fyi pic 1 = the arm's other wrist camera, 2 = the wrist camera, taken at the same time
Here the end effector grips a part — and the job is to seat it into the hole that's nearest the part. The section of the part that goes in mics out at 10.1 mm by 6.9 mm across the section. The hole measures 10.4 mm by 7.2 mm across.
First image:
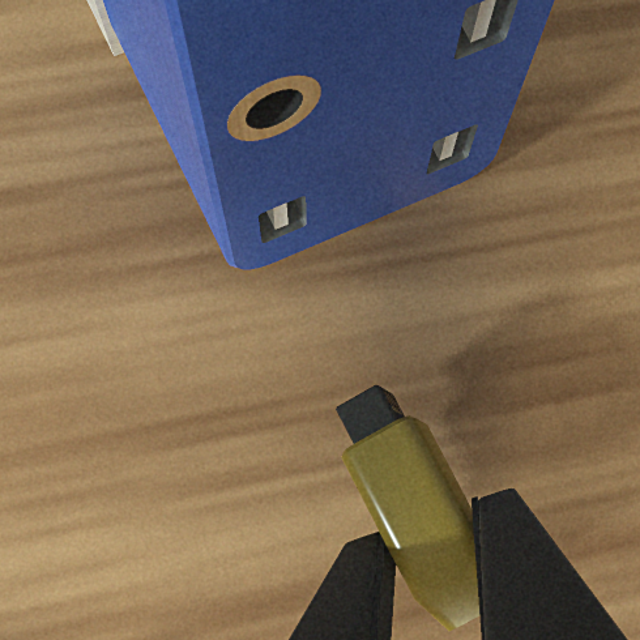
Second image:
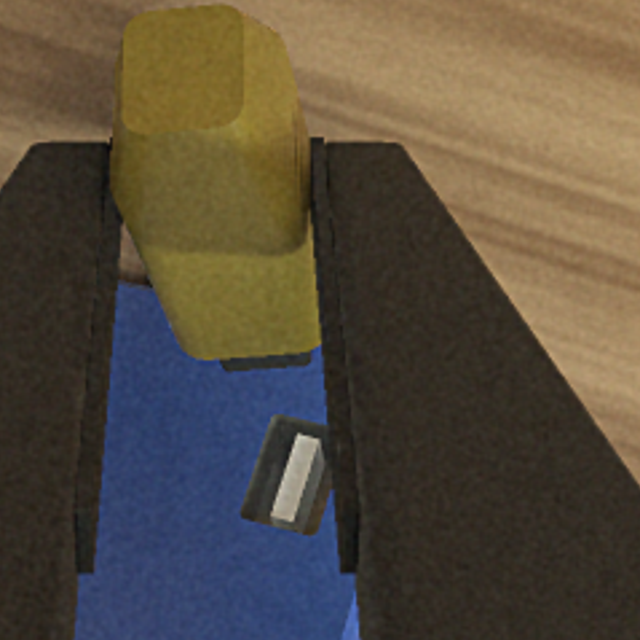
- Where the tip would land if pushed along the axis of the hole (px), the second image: (306, 462)
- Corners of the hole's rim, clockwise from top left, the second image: (272, 412), (349, 430), (316, 537), (237, 517)
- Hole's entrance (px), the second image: (294, 473)
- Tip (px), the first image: (364, 400)
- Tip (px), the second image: (266, 310)
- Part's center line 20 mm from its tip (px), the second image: (222, 182)
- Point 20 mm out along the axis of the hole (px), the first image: (344, 343)
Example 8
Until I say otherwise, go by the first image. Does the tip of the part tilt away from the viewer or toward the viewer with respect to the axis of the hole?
Away
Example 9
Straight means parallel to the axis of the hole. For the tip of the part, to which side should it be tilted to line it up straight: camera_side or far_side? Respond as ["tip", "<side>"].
["tip", "camera_side"]
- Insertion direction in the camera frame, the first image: [-0.44, -0.89, 0.07]
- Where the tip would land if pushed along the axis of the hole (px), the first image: (278, 226)
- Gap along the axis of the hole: 28.3 mm
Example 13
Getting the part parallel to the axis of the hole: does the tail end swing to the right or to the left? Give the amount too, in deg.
1 degree left
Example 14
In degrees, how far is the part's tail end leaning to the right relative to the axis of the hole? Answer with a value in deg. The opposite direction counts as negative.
1
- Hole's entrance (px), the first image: (283, 220)
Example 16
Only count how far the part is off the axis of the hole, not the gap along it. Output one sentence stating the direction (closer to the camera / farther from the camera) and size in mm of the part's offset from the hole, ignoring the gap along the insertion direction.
The part is 1.1 mm farther from the camera.
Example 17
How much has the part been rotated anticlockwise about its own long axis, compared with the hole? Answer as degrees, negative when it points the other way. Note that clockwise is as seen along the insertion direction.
18
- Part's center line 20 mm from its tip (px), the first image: (429, 524)
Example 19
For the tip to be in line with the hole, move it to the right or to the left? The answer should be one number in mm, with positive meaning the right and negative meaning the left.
1.0
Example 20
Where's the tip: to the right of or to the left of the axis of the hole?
Left
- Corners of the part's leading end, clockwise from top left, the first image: (333, 407), (376, 383), (393, 393), (352, 415)
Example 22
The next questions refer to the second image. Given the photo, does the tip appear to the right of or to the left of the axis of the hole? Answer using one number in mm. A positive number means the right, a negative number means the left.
1.3
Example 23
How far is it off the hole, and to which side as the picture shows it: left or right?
1.3 mm to the right
